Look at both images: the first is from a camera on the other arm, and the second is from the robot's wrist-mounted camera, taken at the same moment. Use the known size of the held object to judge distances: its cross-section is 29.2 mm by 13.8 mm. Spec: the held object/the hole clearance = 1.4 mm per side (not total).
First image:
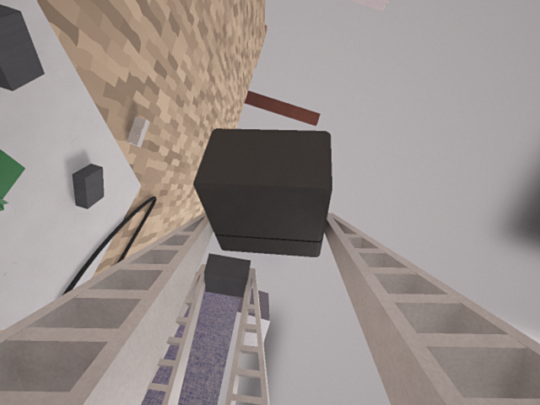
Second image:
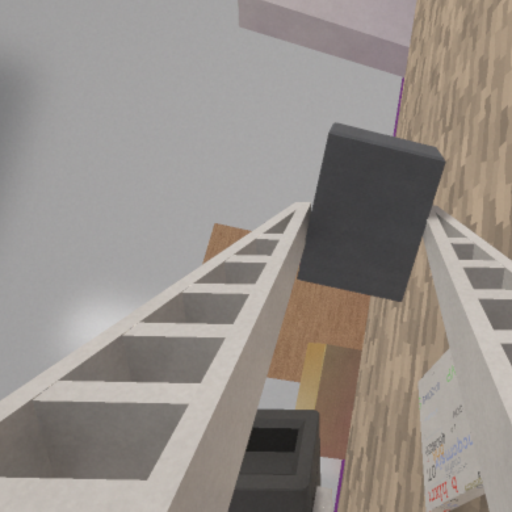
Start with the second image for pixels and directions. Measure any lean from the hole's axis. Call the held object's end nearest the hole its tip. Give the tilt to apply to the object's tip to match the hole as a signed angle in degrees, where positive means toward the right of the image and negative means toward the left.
+12°
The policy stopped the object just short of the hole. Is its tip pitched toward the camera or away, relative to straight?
Its tip is pitched away from the camera.
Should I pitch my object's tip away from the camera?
No.
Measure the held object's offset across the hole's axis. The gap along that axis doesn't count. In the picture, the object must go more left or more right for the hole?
More left
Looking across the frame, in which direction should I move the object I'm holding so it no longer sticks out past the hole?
To the left.
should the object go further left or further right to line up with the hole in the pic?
further left
